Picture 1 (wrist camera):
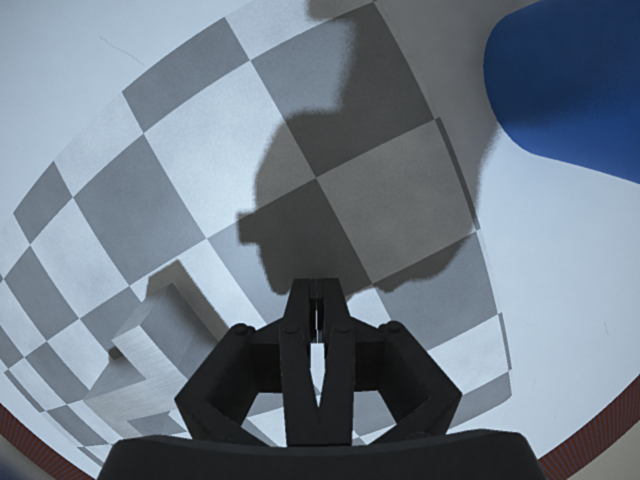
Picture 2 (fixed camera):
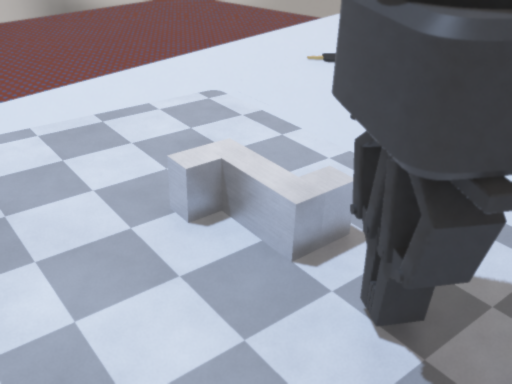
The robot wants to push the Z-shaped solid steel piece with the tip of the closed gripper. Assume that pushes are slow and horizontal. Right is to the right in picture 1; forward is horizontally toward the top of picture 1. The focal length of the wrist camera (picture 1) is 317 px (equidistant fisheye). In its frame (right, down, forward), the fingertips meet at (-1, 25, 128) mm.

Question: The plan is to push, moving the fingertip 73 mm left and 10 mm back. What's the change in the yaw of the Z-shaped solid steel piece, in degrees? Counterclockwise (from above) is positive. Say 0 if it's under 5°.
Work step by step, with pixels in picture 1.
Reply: The push goes from (316, 301) to (158, 315).
In picture 1, it goes mostly left.
The center of mass is at (147, 378). Projected to the push's height, it's at (155, 364).
The push's line passes above the center of mass.
Pushing left, above the center of mass, turns it counterclockwise.
Answer: 26
